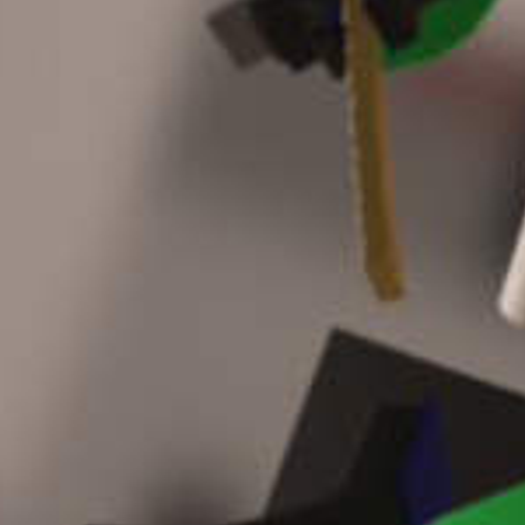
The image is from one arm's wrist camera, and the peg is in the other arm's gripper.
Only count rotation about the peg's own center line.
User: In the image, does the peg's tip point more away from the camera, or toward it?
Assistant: toward

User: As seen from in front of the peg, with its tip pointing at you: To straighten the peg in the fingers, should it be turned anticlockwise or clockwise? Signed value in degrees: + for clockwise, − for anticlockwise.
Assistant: -18

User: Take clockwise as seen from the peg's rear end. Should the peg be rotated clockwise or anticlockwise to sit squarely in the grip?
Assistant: clockwise

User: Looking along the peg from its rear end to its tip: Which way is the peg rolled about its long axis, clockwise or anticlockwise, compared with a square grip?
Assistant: anticlockwise
